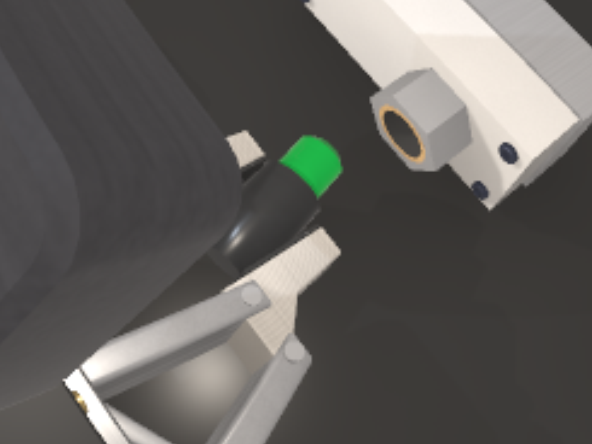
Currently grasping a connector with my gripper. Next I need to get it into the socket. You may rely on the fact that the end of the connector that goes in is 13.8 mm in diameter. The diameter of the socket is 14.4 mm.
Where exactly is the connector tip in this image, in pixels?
[325, 150]
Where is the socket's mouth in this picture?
[402, 134]
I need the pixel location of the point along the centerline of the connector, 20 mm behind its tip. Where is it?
[276, 203]
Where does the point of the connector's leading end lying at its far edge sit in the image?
[319, 156]
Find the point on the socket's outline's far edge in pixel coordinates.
[393, 140]
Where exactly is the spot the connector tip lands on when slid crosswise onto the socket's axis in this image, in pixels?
[355, 167]
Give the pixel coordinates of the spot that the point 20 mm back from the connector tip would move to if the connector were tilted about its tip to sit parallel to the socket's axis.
[263, 193]
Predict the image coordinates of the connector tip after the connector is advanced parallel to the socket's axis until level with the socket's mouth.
[369, 119]
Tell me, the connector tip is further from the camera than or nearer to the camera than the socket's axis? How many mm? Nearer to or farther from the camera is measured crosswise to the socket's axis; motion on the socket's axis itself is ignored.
further, 12 mm
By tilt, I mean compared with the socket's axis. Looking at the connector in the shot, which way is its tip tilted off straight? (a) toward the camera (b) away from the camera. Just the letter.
b
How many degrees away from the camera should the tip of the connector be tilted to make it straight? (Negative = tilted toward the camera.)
-9°
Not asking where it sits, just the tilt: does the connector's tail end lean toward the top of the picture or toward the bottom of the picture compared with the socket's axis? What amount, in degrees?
down, 11 degrees
